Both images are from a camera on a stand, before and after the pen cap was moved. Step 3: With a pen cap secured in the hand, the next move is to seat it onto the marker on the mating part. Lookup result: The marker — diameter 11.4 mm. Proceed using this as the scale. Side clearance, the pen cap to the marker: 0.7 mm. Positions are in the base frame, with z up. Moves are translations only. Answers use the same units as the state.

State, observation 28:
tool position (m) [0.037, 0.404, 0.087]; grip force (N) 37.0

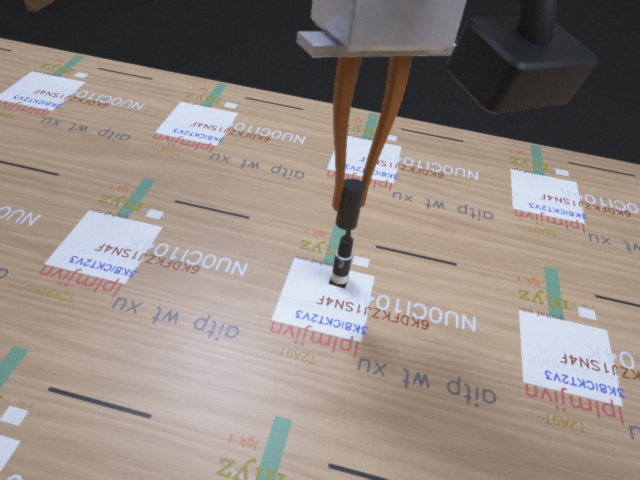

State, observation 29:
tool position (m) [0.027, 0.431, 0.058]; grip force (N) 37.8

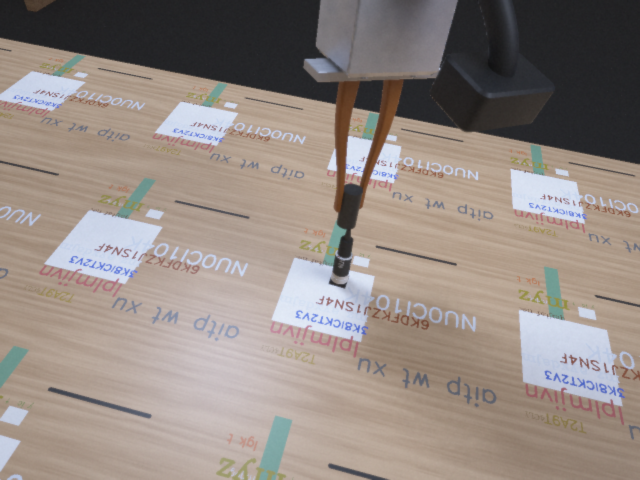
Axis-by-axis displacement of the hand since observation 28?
[-0.010, 0.027, -0.029]

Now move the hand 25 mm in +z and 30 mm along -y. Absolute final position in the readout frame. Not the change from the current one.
[0.027, 0.401, 0.083]
